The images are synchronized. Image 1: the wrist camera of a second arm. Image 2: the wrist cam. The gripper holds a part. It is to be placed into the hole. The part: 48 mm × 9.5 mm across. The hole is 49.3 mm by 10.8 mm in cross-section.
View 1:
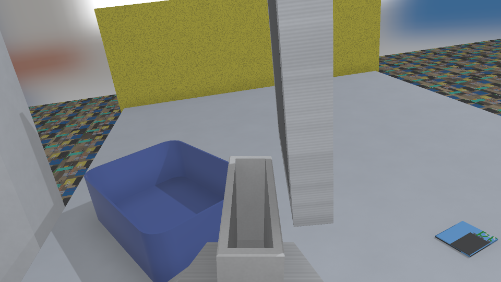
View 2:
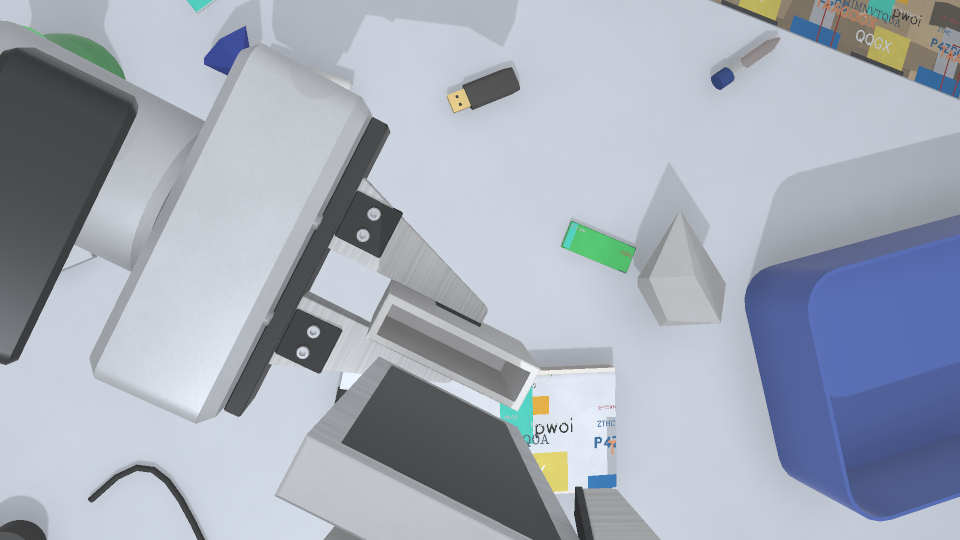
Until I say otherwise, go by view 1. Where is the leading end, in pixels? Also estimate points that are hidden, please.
(300, 171)

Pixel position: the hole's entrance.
(250, 193)

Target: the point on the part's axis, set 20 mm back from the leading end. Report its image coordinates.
(297, 110)

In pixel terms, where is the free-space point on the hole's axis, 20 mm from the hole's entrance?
(250, 131)

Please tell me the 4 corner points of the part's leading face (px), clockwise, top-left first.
(280, 136), (303, 134), (330, 223), (295, 226)

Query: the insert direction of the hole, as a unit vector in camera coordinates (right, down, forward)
[0.00, 0.92, 0.38]

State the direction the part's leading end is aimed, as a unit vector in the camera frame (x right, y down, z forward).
[0.11, 0.87, 0.47]

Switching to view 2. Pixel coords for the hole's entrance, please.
(454, 353)

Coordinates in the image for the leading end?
(441, 405)

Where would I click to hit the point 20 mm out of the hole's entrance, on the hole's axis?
(459, 371)

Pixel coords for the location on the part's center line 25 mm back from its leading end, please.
(441, 421)

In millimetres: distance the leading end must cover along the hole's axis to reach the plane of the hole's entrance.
6 mm

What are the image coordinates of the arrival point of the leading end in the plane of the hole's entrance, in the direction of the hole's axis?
(440, 399)

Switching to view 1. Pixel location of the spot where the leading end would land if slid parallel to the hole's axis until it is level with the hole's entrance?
(299, 188)

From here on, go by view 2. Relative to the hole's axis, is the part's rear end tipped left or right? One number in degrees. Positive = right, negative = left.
-1

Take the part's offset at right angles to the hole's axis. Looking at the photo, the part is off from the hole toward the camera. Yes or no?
No

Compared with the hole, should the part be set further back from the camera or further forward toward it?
Further forward

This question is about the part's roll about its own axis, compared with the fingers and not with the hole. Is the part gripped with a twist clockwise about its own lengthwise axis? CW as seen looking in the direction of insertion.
yes

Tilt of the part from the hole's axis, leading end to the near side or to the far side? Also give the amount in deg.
9° to the far side

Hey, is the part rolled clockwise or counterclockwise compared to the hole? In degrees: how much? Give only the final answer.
0°
